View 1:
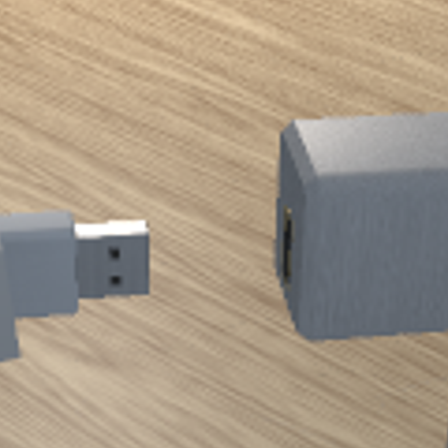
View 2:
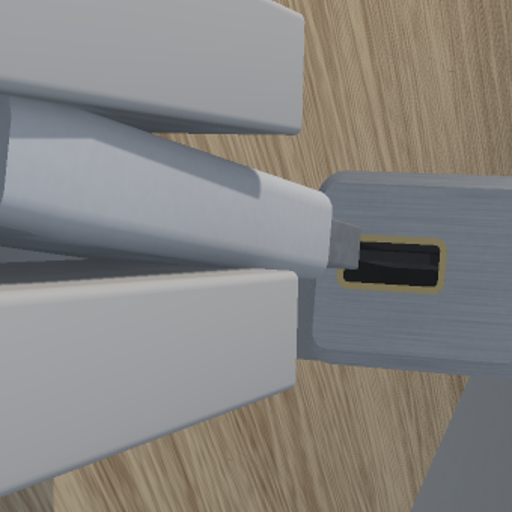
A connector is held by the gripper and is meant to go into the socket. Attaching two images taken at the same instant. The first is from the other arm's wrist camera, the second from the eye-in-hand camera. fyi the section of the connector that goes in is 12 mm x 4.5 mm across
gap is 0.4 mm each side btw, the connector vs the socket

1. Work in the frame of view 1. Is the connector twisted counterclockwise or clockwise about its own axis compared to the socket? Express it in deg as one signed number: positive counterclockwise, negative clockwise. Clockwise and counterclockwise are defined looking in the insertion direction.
0.0
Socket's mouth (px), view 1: [287, 248]
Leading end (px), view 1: [148, 257]
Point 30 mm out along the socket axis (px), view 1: [108, 260]
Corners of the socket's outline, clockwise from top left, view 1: [285, 207], [291, 223], [288, 288], [282, 271]
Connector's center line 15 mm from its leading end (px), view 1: [57, 263]
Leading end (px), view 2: [307, 245]
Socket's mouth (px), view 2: [391, 263]
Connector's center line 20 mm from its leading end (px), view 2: [205, 222]
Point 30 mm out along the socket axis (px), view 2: [279, 238]
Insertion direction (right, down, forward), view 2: [0.25, 0.06, 0.97]
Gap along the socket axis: 23 mm
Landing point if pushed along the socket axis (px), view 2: [390, 263]
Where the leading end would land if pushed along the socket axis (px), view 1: [287, 248]
